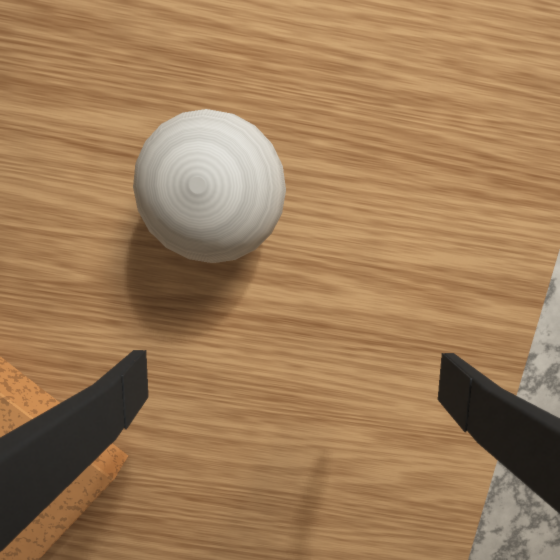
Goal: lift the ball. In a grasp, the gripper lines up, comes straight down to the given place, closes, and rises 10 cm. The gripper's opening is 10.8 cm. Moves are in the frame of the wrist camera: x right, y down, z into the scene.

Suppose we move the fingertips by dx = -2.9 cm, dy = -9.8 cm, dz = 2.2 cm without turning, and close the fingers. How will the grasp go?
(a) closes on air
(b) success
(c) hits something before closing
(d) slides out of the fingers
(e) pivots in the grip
d
